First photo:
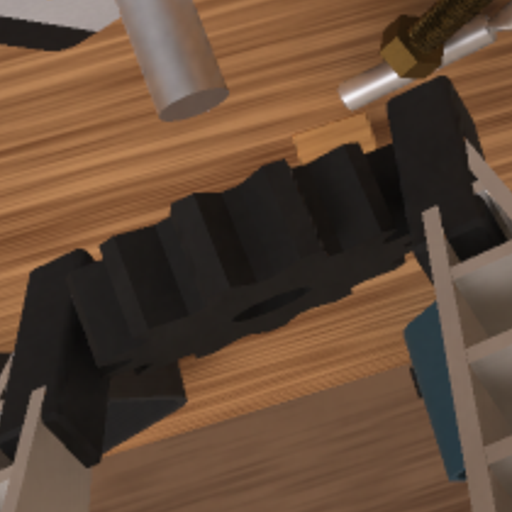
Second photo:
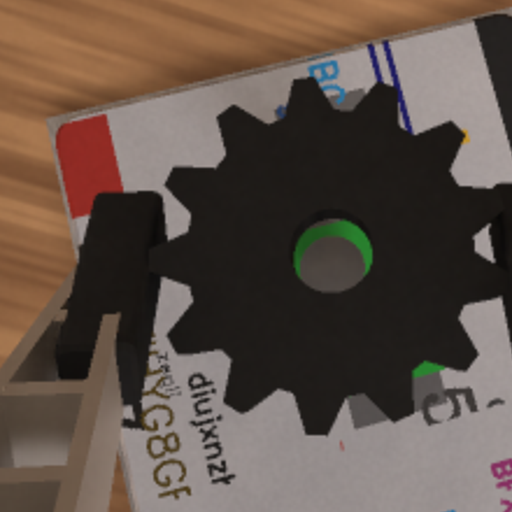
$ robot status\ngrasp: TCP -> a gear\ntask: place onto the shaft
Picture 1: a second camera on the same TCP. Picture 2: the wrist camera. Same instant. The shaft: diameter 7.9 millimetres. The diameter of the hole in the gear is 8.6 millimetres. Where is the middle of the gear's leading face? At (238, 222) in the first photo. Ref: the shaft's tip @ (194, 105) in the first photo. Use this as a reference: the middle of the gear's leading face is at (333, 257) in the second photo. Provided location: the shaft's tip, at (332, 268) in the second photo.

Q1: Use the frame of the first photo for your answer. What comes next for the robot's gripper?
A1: It's lined up and straight, so push it straight on.
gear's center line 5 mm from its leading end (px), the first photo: (256, 266)
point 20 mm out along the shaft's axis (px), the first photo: (261, 279)
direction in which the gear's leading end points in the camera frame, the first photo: [-0.40, -0.88, 0.26]
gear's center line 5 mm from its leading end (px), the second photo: (332, 253)
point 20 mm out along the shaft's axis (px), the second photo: (332, 252)
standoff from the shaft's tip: 14 mm
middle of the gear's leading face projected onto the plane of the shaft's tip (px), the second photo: (333, 268)
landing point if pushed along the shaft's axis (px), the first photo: (193, 105)
